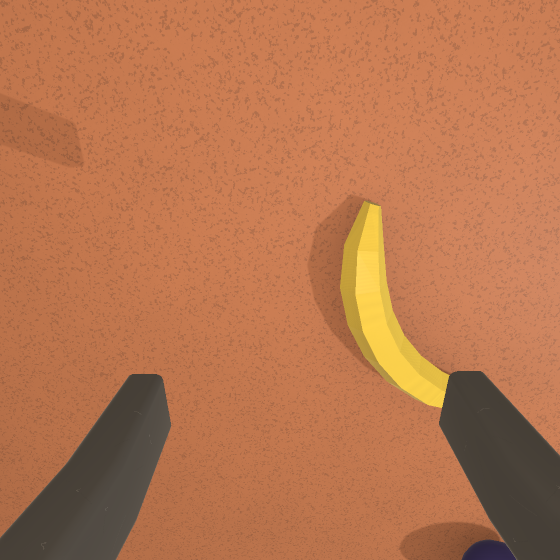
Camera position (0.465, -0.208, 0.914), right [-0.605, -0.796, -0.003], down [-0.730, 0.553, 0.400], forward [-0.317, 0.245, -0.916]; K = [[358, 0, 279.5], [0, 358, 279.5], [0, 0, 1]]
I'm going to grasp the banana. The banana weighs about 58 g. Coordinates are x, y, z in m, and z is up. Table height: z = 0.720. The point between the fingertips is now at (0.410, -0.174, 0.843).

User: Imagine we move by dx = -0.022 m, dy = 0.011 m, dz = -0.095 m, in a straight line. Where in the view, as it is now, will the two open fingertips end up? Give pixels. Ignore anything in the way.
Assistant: (234, 309) and (368, 307)

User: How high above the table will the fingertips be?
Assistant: 0.028 m

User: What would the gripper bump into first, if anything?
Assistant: Nothing
